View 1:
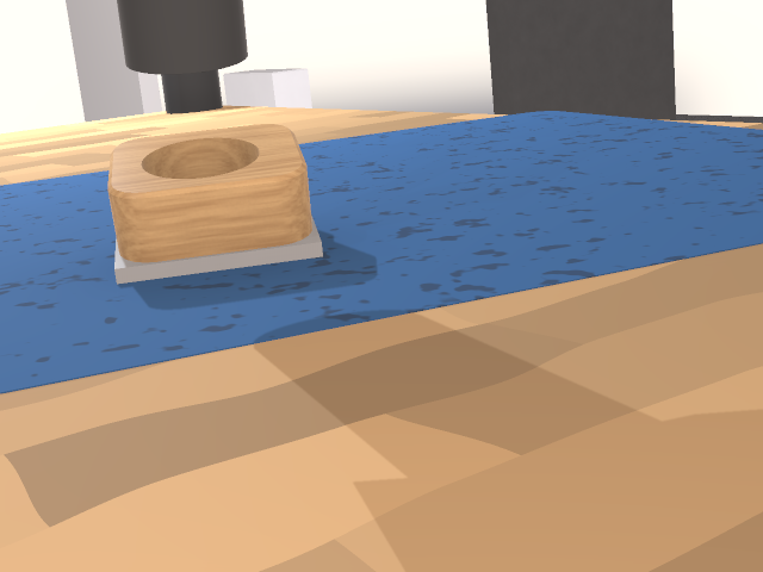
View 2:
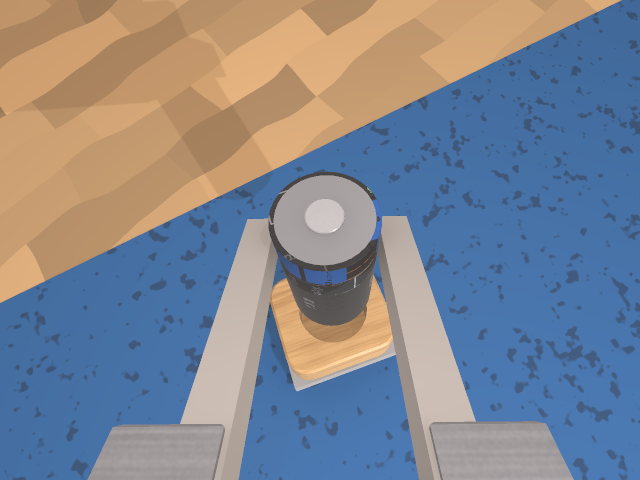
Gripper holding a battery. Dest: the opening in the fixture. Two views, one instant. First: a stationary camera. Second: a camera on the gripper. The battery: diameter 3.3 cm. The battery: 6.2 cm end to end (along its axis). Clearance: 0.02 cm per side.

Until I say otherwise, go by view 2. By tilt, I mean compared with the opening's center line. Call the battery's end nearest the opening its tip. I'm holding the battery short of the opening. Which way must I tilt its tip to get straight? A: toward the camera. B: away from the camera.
A
